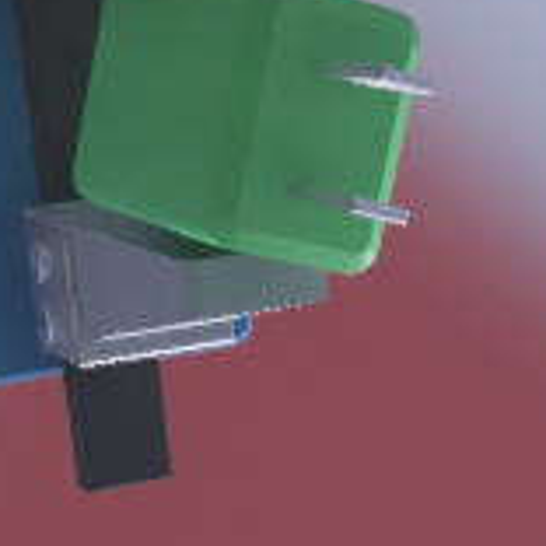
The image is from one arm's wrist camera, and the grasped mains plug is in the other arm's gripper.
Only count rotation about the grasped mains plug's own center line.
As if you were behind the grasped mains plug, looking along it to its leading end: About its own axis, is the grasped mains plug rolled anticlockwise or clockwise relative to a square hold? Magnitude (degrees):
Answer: Anticlockwise, 19°

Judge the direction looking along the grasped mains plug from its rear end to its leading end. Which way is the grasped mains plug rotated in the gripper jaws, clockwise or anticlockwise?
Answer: Anticlockwise

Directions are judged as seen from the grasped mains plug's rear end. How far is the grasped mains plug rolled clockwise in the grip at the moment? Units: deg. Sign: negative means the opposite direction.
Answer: -19
